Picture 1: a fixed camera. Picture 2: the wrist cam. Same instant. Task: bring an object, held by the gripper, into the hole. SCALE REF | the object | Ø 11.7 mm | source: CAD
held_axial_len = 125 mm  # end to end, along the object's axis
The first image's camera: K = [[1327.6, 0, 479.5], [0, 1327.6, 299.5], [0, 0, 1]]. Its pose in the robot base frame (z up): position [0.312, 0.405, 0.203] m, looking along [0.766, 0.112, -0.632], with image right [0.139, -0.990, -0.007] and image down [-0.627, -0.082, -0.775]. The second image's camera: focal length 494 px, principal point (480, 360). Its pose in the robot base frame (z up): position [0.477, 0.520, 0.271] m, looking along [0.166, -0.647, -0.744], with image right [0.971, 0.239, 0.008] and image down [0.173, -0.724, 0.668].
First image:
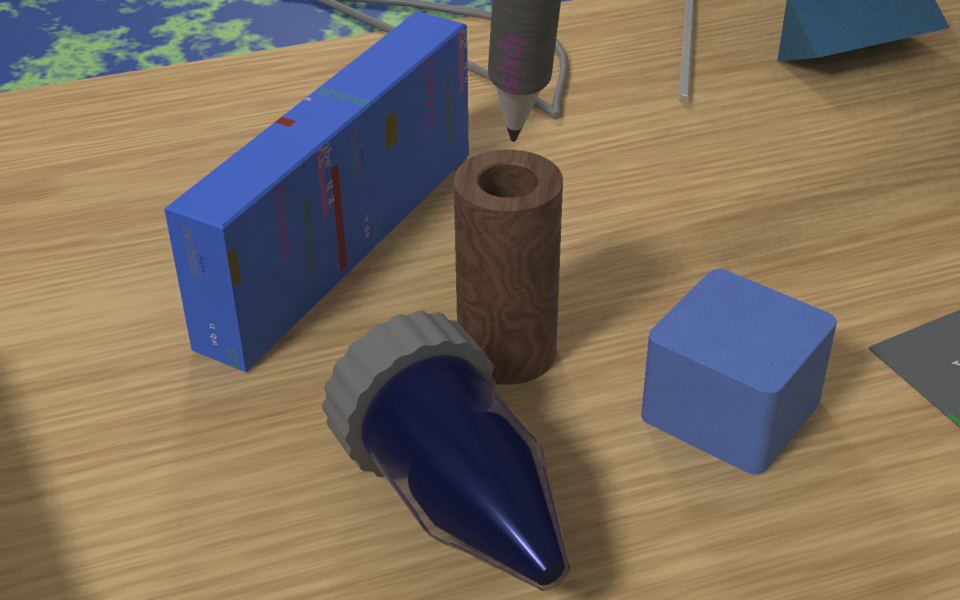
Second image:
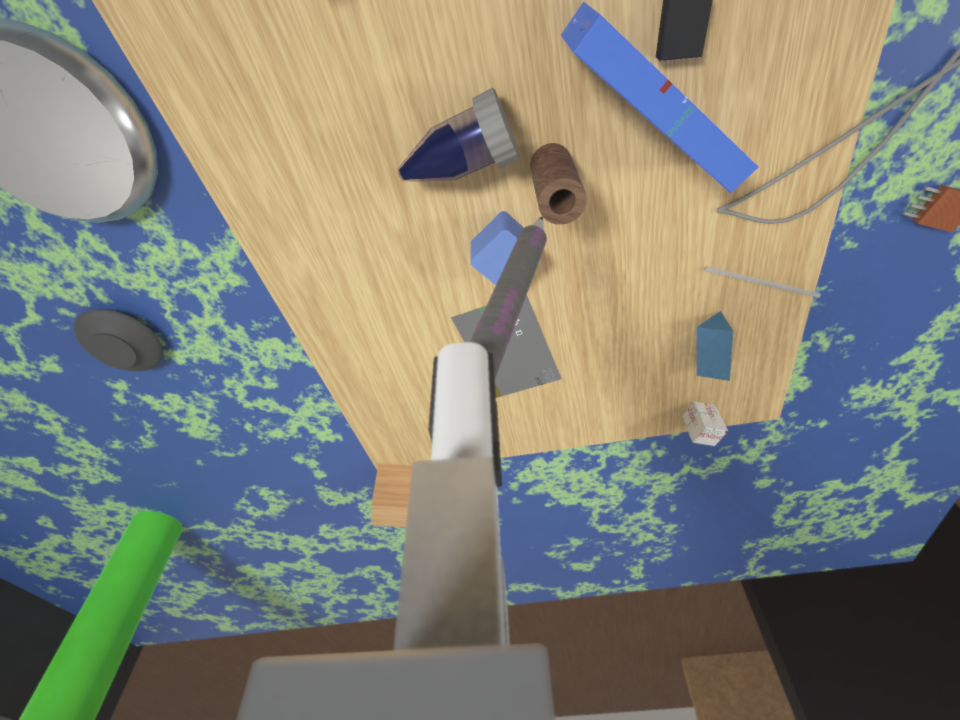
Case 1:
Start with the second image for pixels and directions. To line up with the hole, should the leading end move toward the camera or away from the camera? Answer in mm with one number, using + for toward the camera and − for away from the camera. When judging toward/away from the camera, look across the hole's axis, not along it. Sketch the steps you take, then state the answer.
The second image: leading end at (541, 217), hole at (562, 202)
The first image: leading end at (513, 139), hole at (508, 179)
Let g be the gap along the axis, d the offset away from the second image's camera, and s the offset to the right in the second image
s ≈ -10.9 mm
In the second image it looks 3.1 mm out along the axis: 0.44 g + 0.9 d + 0.04 s = 3.1
In the first image it looks 7.7 mm out along the axis: 0.83 g + 0.25 d + 0.5 s = 7.7
Solving: g = 17.2 mm, d = -4.5 mm
Answer: -4.5
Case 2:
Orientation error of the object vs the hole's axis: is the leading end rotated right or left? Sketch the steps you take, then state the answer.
Leading end at (541, 217)
50 mm back along its center line: (516, 278)
If it were straight, that would be at (555, 278)
The difference has a component of 37.4 px left
At about 2.7 px/mm, that's 37.4 / 2.7 = 13.9 mm
Its back end leans asin(13.9 / 50) = 16° that way, so its leading end points right
Answer: right
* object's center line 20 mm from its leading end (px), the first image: (520, 66)
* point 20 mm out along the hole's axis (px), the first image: (508, 95)
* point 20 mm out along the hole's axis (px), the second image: (568, 221)
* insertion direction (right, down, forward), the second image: [-0.01, -0.67, 0.74]
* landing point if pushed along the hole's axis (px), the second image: (537, 201)
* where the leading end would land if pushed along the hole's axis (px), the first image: (512, 211)
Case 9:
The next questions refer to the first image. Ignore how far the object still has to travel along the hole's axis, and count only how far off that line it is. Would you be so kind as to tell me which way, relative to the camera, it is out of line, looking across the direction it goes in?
Toward the camera
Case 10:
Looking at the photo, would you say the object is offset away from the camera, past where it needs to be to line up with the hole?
No
